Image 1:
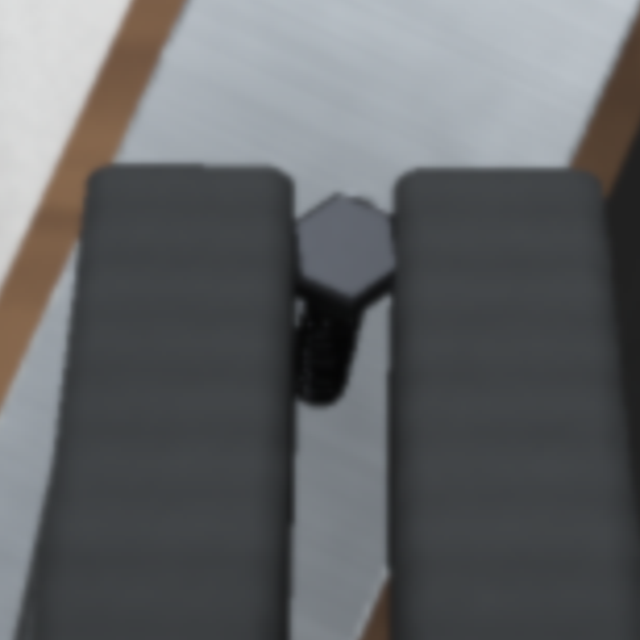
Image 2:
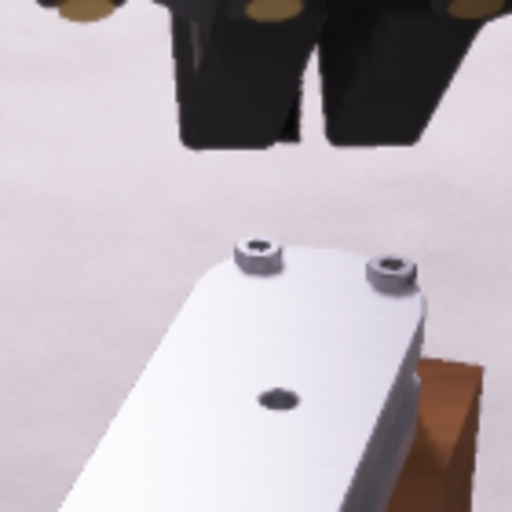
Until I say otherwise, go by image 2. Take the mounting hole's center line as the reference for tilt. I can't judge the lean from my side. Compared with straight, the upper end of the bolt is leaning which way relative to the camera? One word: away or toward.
away
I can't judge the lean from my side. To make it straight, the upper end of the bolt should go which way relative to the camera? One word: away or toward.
toward
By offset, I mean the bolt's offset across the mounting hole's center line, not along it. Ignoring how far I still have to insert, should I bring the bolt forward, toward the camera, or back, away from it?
I should bring it back.
